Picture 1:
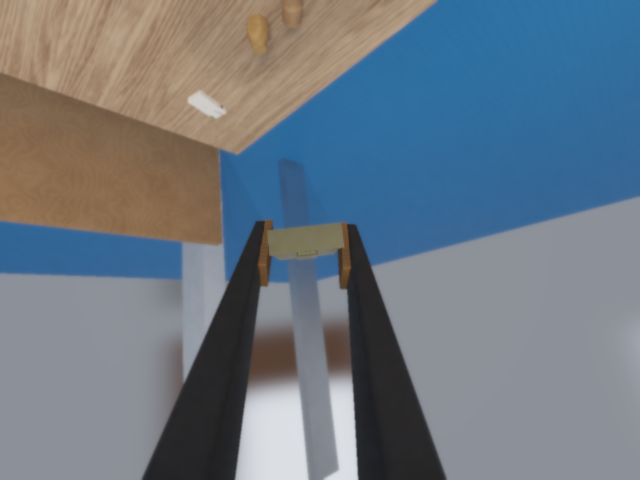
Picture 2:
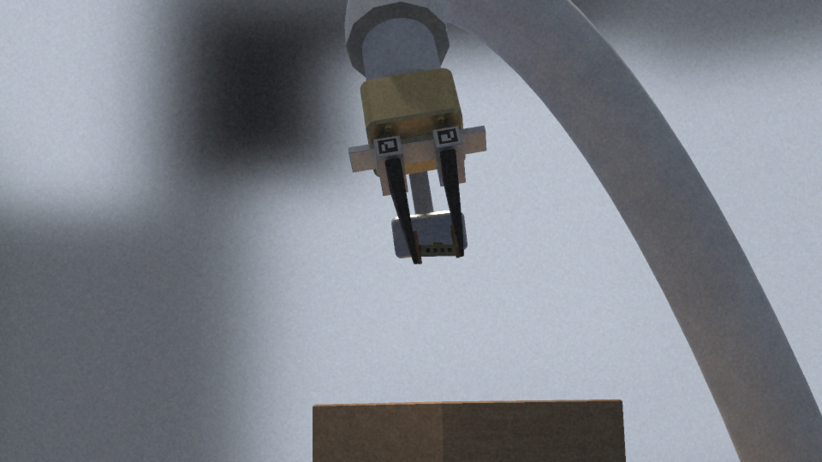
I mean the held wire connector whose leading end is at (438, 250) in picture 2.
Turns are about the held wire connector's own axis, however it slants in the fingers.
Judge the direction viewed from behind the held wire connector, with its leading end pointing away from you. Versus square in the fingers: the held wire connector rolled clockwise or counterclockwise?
Counterclockwise
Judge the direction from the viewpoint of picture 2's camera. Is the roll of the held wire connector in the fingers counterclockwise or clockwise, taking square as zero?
Clockwise
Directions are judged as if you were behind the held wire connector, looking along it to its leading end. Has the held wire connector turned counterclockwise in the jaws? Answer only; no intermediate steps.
Yes
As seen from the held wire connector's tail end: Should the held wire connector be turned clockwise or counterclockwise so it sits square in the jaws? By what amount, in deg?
8° clockwise
